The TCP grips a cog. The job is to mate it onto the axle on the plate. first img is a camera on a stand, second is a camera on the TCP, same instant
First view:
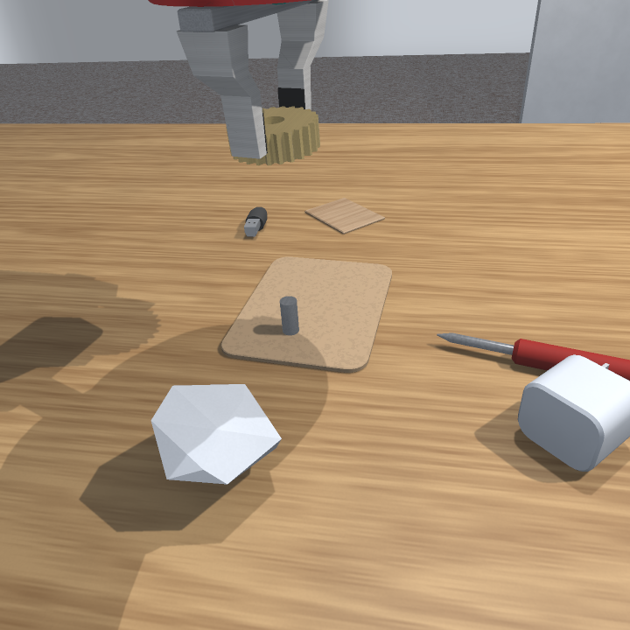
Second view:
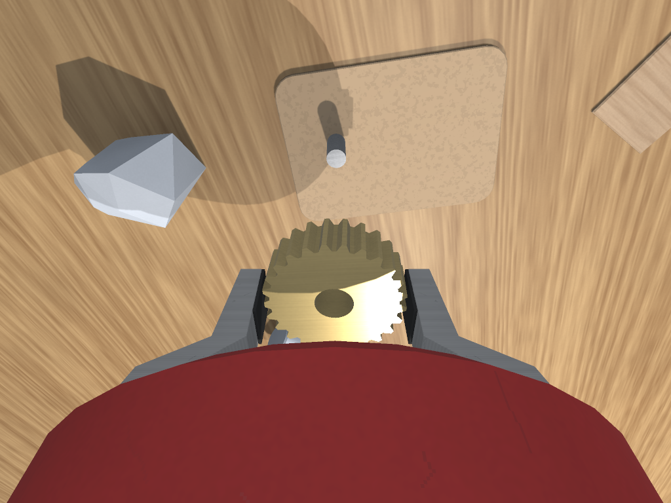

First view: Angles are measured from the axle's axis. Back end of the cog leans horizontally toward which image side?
Left

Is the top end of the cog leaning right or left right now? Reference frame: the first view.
Left

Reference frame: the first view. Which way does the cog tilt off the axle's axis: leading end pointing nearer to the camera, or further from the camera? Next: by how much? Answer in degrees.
2 degrees further
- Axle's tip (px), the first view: [288, 300]
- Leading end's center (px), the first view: [275, 148]
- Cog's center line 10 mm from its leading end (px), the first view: [272, 123]
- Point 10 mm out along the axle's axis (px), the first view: [286, 282]
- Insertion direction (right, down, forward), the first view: [0.05, 0.82, 0.57]
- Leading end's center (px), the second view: [335, 275]
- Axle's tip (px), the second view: [336, 158]
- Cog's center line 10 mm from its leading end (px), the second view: [334, 300]
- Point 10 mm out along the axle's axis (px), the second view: [336, 169]
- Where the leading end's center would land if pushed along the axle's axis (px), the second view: [335, 160]
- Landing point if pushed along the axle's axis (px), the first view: [289, 301]
